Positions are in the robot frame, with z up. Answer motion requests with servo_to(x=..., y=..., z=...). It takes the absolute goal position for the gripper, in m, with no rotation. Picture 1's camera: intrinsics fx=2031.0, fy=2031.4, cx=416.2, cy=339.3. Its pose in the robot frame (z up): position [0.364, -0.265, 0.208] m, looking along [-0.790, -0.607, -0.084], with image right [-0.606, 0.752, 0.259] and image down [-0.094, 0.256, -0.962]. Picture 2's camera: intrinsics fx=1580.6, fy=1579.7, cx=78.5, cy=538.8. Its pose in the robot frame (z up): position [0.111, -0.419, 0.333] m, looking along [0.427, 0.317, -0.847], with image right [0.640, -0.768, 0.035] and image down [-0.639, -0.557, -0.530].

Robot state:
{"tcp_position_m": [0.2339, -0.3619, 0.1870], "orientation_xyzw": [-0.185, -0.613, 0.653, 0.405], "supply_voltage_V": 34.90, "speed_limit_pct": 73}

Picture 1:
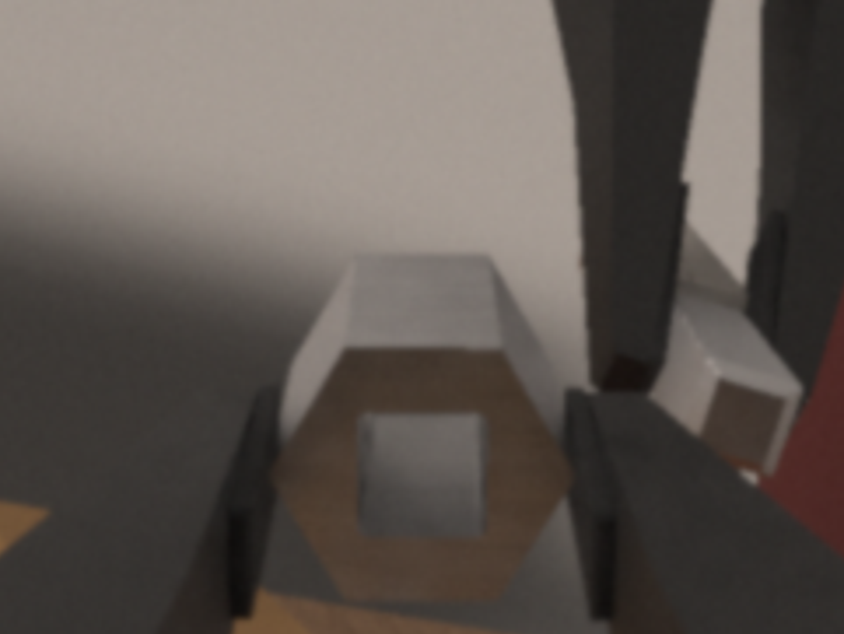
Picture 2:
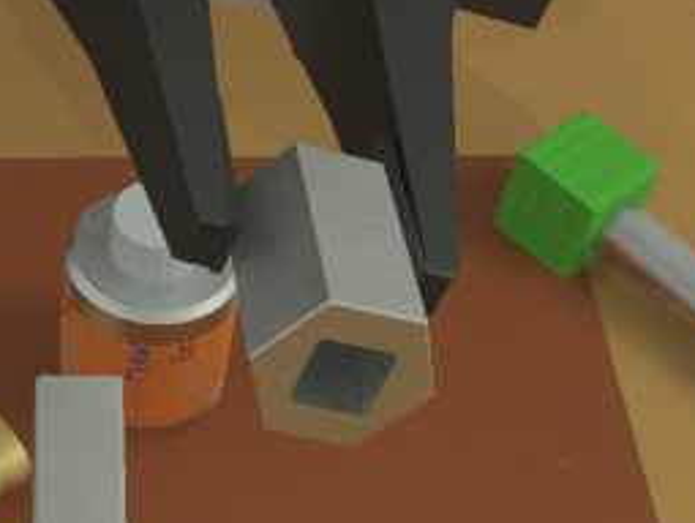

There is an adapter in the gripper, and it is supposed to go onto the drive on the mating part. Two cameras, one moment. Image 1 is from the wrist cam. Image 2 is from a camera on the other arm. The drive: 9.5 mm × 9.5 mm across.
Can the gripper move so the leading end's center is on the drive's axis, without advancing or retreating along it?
servo_to(x=0.2147, y=-0.3385, z=0.1883)
